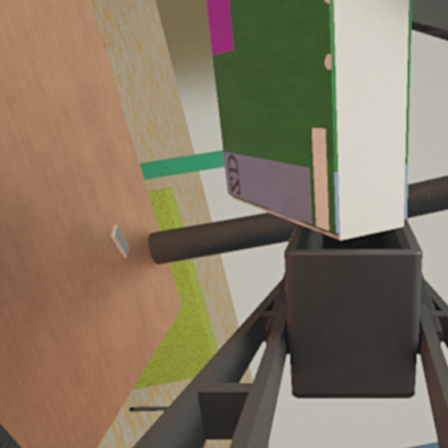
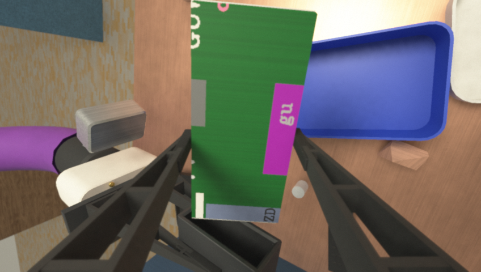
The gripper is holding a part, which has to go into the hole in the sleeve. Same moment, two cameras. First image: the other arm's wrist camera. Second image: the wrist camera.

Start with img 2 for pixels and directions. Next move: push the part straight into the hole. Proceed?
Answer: No. Roll the part 36 deg clockwise, as seen from its tail end. Move the part 4.5 mm left and 12.6 mm to the near side. Then guide it straight in.
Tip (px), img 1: (305, 210)
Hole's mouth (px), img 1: (353, 216)
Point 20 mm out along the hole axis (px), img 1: (353, 140)
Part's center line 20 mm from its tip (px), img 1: (300, 131)
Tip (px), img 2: (235, 211)
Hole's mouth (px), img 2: (227, 227)
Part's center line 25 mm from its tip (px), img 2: (237, 182)
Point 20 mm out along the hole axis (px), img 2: (229, 203)
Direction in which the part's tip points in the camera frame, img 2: [-0.08, 0.92, 0.39]
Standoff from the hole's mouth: 2.4 mm
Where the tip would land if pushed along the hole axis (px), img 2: (235, 214)
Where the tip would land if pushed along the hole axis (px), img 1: (305, 219)
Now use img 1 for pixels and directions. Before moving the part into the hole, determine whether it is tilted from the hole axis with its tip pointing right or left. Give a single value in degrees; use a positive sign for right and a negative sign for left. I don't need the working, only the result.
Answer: +1
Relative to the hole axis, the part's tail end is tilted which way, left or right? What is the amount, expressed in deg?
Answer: 1 deg left
